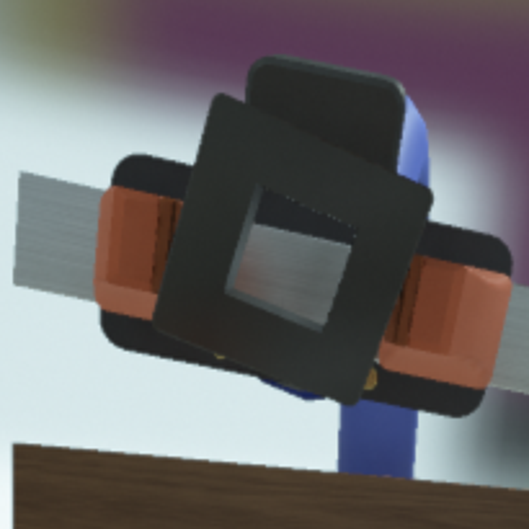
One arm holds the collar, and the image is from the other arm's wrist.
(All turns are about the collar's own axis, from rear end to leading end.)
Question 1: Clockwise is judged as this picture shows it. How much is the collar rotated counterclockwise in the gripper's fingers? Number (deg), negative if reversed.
-10
